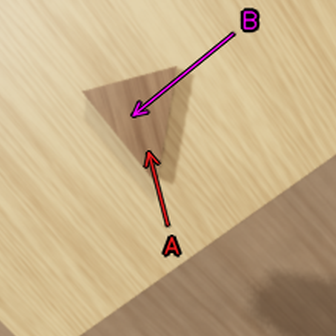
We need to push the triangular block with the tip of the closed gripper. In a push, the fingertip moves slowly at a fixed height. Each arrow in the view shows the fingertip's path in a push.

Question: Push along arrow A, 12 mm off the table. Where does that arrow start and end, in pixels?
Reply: From (167, 225) to (148, 152)

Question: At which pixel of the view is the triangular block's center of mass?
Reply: (138, 114)

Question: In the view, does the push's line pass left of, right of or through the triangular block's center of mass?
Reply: Through it

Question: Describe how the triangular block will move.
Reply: It slides along with almost no turn.
